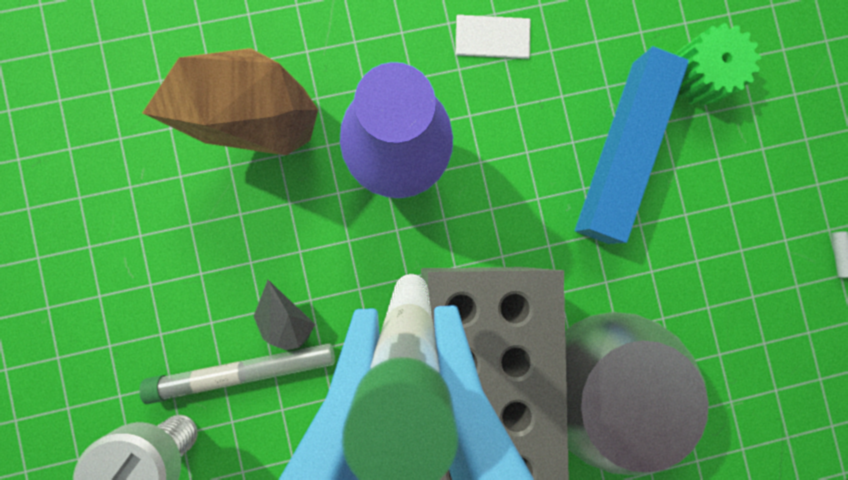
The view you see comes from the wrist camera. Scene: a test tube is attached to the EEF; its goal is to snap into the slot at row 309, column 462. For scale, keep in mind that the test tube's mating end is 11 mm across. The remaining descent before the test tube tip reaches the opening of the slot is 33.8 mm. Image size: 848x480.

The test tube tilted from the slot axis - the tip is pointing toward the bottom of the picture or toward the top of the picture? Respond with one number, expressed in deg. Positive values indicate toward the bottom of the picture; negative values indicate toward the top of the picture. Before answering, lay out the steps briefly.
Tip at [411, 290]
50 mm back along its center line: [408, 330]
If it were straight, that would be at [415, 307]
The difference has a component of 23.8 px toward the bottom of the picture
At about 4.64 px/mm, that's 23.8 / 4.64 = 5.1 mm
Its tail end leans asin(5.1 / 50) = 6° that way, so its tip points toward the top of the picture
So: -6
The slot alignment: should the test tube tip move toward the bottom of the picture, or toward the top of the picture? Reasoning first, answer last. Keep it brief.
Tip at [411, 290], slot at [462, 309]
Gap along the axis ≈ 33.8 mm
Pushed straight in, it lands at [410, 284]
Its miss has a component of 25.1 px toward the top of the picture
Scale that way ≈ 2.5 px/mm
Offset = 25.1 / 2.5 = 10.0 mm
So: down
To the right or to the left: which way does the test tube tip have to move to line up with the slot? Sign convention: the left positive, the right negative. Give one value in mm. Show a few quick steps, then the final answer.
Tip at [411, 290], slot at [462, 309]
Gap along the axis ≈ 33.8 mm
Pushed straight in, it lands at [410, 284]
Its miss has a component of 52.2 px to the left
Scale that way ≈ 2.48 px/mm
Offset = 52.2 / 2.48 = 21.0 mm
So: -21.0
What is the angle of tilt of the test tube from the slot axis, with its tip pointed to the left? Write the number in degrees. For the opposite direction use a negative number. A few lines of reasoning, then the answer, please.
Tip at [411, 290]
50 mm back along its center line: [408, 330]
If it were straight, that would be at [415, 307]
The difference has a component of 7.2 px to the left
At about 4.61 px/mm, that's 7.2 / 4.61 = 1.6 mm
Its tail end leans asin(1.6 / 50) = 2° that way, so its tip points to the right
So: -2
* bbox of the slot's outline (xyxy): [447, 294, 477, 324]
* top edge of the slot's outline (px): [462, 294]
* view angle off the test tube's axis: 10 deg
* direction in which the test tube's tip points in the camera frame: [-0.01, -0.06, 1.00]
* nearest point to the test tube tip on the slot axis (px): [475, 321]
